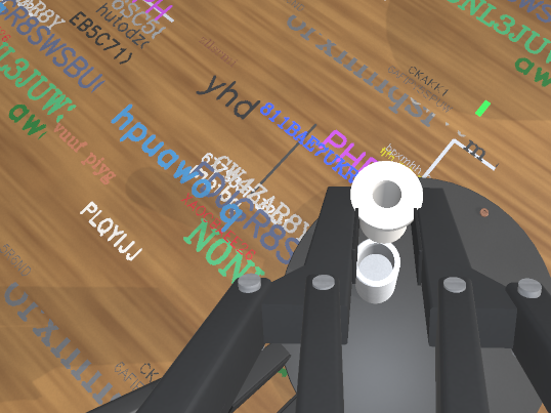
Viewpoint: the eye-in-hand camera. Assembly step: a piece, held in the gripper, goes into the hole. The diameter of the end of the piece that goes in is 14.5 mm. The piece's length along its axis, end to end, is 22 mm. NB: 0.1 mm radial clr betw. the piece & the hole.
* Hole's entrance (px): (375, 261)
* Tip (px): (383, 220)
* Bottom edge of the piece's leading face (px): (383, 243)
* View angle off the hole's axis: 11°
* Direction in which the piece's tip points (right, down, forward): [-0.01, 0.48, 0.88]
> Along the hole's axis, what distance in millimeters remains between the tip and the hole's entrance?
Hard to tell from nearly end-on: roughly 52 to 76 mm. A side view would help.
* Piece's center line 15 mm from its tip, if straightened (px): (384, 206)
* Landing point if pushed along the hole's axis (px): (380, 257)
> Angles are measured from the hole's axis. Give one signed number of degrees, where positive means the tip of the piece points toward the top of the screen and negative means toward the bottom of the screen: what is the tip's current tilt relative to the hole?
-4
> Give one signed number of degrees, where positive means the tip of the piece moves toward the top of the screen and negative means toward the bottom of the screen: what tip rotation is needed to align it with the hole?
4
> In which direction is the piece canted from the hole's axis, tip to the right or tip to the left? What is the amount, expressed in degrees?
1° left
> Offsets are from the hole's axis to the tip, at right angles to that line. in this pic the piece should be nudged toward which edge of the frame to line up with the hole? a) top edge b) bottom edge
b
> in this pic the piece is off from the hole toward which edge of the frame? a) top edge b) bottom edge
a
